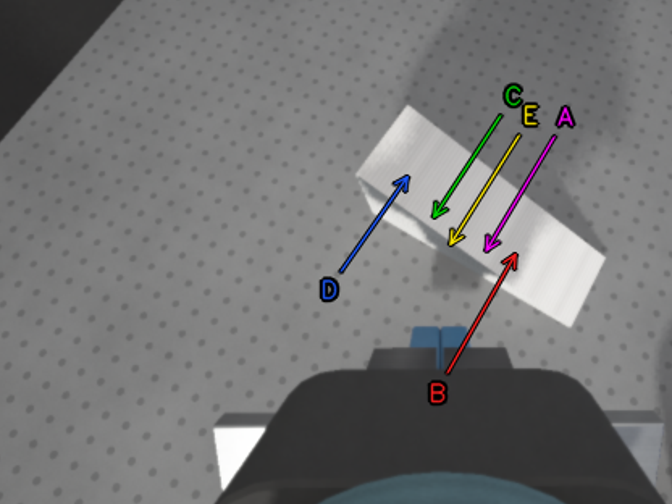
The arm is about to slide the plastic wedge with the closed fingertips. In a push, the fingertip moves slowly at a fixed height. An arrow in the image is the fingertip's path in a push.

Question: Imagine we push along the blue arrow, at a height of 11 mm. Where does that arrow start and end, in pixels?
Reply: From (341, 271) to (407, 176)

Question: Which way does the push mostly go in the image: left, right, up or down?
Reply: up

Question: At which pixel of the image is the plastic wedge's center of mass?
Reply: (460, 209)

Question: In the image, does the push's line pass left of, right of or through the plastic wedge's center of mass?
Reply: Left of it

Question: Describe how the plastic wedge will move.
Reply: It slides, and turns clockwise by about 25° (seen from above).
